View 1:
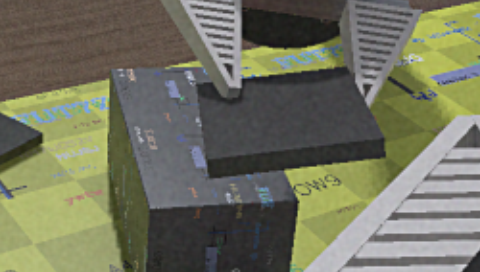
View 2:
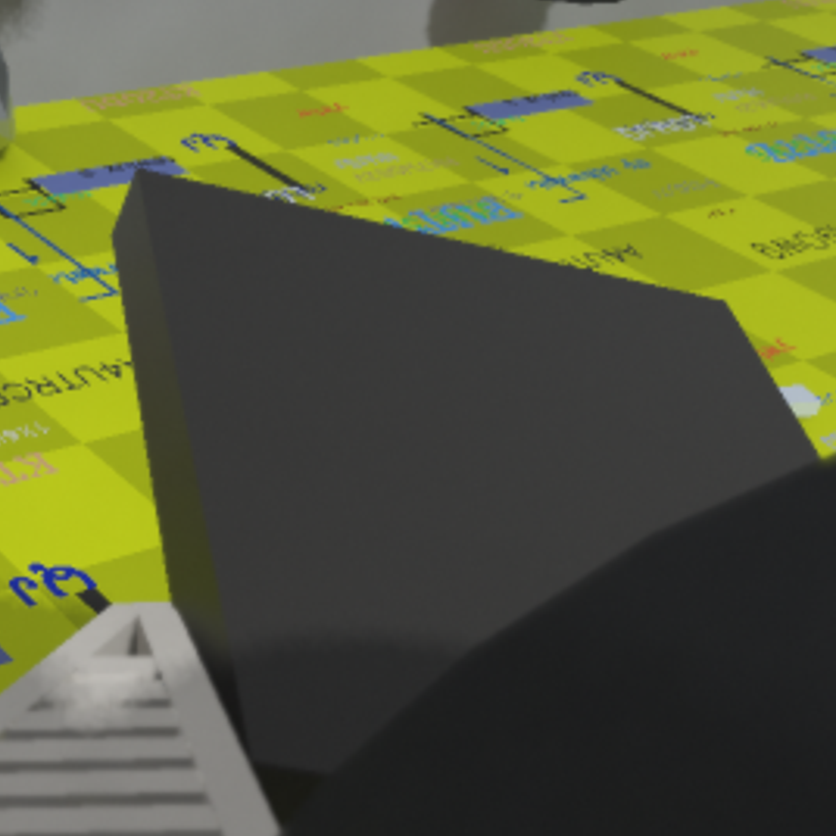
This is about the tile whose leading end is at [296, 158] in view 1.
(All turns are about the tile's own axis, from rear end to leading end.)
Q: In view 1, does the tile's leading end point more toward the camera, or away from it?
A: toward

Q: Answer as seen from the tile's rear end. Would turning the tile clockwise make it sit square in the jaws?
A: no

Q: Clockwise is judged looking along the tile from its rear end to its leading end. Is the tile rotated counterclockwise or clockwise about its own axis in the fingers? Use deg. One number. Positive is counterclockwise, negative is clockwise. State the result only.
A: -16

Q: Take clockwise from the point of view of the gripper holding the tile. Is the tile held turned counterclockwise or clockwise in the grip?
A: clockwise
